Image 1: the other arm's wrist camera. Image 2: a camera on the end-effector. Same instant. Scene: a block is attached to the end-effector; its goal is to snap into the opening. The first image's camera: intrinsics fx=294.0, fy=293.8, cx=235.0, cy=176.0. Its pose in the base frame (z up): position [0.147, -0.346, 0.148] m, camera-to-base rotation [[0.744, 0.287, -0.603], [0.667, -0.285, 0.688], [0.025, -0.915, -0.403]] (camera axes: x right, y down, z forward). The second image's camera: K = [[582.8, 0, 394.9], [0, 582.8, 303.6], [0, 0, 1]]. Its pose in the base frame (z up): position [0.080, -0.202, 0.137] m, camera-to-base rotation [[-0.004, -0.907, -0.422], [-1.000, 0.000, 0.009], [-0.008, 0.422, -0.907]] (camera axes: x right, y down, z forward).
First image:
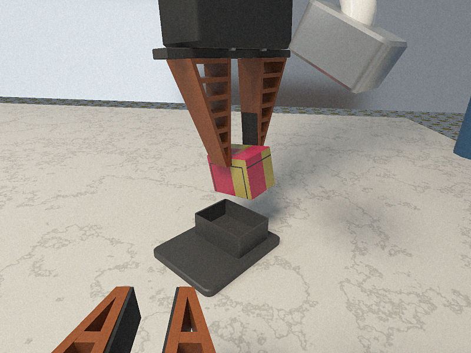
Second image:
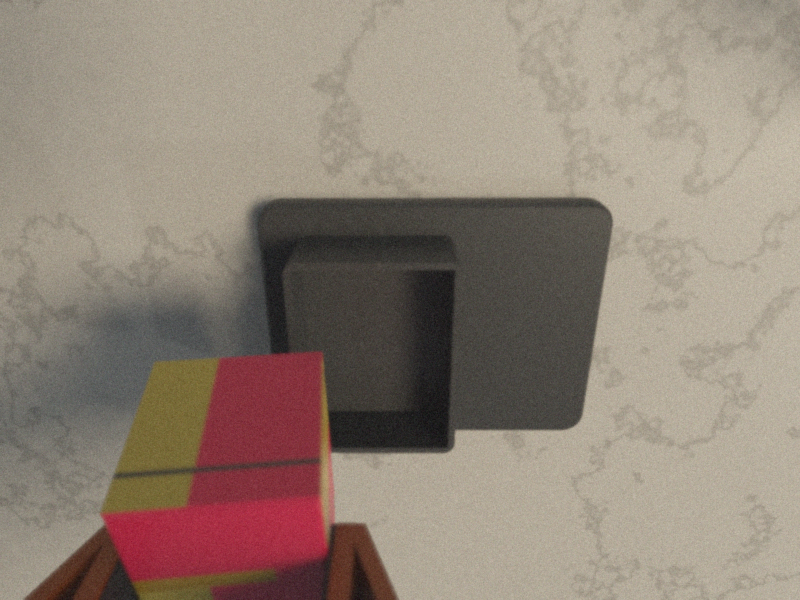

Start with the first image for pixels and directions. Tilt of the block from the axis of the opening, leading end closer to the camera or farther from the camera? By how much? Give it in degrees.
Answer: closer, 2 degrees
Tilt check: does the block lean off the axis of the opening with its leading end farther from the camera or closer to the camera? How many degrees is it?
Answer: closer, 2 degrees
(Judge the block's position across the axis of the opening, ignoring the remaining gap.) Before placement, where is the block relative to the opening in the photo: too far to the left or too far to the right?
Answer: It's too far to the right.
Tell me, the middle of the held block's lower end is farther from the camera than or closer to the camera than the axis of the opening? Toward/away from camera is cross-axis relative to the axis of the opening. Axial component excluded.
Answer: farther
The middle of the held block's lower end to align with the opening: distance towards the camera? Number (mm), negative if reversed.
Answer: +23.7
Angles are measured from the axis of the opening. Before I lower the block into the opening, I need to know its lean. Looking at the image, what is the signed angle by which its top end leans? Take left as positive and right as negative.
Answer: 12°
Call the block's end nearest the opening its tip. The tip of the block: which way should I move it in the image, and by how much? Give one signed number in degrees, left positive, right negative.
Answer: 12°
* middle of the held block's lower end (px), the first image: [244, 188]
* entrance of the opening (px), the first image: [231, 216]
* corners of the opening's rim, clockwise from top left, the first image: [196, 213], [225, 199], [267, 218], [238, 237]
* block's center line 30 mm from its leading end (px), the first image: [238, 155]
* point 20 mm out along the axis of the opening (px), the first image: [231, 193]
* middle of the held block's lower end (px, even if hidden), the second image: [254, 431]
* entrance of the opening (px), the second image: [374, 365]
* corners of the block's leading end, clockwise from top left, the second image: [161, 361], [318, 352], [330, 488], [201, 498]
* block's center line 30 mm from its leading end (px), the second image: [237, 567]
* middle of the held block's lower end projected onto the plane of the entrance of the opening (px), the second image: [268, 395]
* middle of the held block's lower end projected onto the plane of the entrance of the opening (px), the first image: [243, 202]
